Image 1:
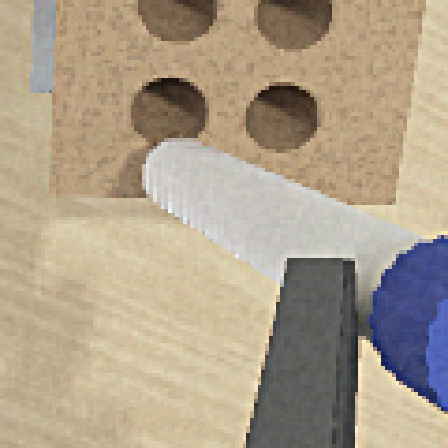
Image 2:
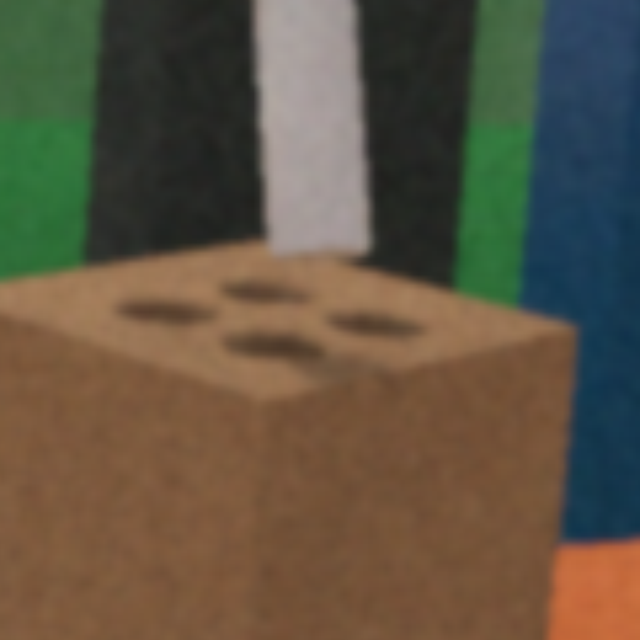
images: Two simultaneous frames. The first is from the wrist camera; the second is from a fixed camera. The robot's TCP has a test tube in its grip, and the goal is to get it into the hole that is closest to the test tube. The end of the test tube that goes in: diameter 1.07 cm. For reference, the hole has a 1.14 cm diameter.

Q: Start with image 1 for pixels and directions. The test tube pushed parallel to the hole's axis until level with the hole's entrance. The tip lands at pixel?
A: [174, 141]
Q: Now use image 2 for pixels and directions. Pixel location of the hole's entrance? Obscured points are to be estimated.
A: [276, 344]
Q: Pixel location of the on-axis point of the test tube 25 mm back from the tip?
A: [305, 26]
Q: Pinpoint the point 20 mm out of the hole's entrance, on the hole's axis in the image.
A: [290, 160]
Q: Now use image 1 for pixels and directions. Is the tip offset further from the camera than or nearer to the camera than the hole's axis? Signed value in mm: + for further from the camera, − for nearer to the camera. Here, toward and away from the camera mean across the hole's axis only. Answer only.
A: 4.5
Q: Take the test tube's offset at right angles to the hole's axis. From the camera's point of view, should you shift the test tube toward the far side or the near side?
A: The near side
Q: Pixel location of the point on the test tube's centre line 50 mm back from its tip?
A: [287, 231]
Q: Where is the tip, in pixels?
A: [178, 173]
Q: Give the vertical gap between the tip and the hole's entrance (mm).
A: 10.5 mm
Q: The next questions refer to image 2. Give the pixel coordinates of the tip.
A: [320, 255]
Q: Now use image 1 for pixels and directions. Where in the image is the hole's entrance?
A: [170, 115]
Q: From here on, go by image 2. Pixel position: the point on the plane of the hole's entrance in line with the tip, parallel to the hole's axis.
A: [312, 352]
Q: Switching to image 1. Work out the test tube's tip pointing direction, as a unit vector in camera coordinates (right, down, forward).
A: [-0.42, -0.11, 0.90]
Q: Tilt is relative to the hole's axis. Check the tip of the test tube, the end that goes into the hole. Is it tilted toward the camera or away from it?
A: Away from it
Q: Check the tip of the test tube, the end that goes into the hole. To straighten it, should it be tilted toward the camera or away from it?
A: Toward the camera
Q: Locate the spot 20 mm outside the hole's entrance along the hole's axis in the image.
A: [177, 175]
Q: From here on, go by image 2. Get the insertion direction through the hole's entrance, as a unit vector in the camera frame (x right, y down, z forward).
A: [-0.08, 0.99, 0.08]
